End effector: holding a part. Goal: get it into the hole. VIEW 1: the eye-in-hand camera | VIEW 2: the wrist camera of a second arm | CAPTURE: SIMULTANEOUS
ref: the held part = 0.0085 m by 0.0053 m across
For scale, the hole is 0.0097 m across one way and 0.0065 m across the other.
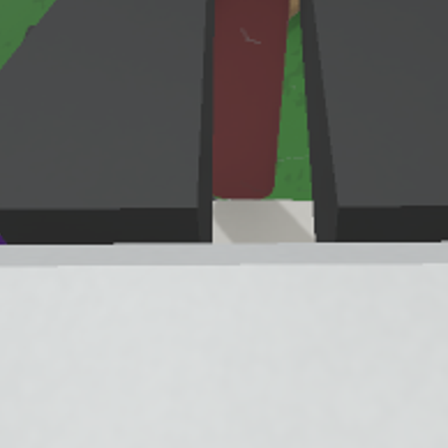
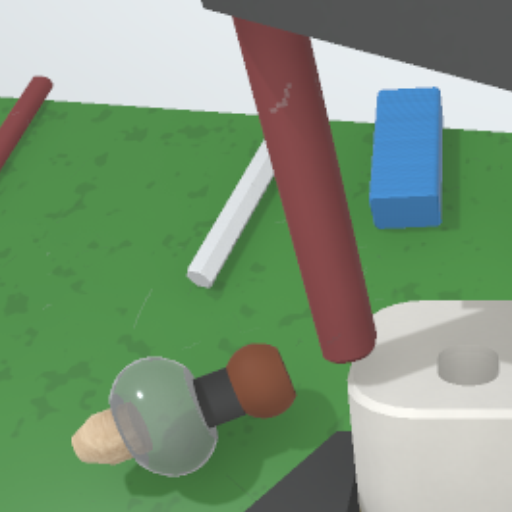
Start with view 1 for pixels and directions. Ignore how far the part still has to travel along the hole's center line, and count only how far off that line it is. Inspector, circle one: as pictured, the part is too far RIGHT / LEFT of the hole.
Left

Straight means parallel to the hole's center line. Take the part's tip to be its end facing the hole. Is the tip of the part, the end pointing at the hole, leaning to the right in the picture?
No

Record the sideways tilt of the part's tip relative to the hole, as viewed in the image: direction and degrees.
Left, 3.6°

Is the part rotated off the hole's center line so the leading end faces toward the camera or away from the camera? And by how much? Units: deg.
8.5° toward

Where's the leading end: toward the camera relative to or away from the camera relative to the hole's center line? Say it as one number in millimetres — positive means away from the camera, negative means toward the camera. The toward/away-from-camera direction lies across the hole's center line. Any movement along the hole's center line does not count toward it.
12

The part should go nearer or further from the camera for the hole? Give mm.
Nearer, 12 mm.

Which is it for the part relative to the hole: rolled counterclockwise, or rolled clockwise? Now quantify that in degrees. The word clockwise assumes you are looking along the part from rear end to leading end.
2.5° counterclockwise

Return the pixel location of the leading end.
(239, 186)

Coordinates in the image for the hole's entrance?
(249, 289)

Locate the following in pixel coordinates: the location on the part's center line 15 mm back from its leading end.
(245, 87)

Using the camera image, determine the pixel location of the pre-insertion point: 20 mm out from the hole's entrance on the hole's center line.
(247, 174)

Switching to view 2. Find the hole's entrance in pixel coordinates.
(468, 363)

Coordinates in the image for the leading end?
(351, 348)

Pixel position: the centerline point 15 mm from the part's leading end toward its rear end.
(314, 198)

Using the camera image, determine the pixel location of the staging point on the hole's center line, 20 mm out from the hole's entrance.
(469, 166)

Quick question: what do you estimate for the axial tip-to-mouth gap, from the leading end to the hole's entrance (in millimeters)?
3

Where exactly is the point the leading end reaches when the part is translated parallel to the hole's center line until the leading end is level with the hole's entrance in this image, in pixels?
(353, 370)

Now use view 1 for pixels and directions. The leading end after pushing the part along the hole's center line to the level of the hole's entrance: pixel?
(239, 199)

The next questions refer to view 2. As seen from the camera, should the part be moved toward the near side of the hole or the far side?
far

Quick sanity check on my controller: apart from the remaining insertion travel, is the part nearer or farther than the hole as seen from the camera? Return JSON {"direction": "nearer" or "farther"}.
{"direction": "nearer"}
